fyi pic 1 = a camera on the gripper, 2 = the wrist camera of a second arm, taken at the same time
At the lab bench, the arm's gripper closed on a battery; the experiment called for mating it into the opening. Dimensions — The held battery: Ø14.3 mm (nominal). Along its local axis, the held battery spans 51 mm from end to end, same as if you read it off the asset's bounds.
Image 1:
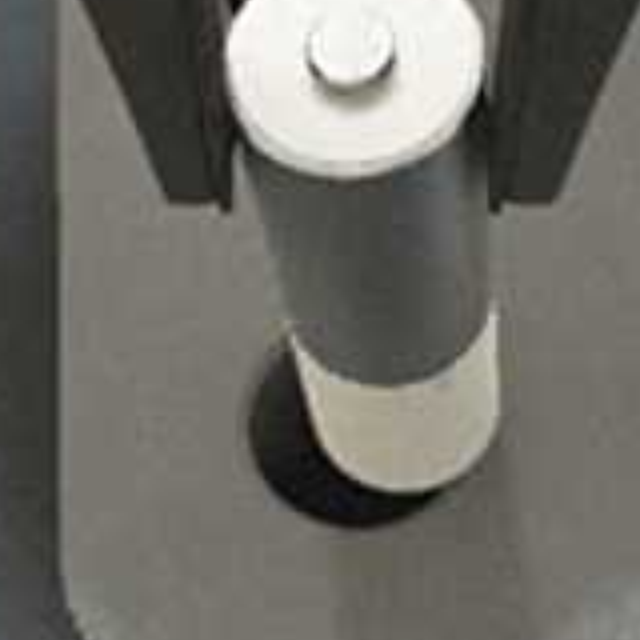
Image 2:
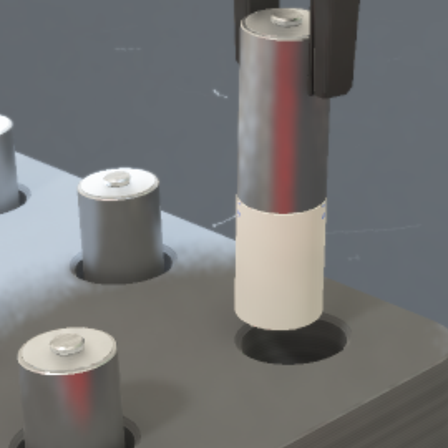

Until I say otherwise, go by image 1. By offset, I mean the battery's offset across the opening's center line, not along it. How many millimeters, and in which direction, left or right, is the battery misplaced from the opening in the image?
3.7 mm, right
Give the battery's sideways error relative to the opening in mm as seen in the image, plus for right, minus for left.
+3.7 mm
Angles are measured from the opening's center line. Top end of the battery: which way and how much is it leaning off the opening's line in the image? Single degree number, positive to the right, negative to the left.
-4°
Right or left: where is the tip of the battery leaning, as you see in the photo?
right
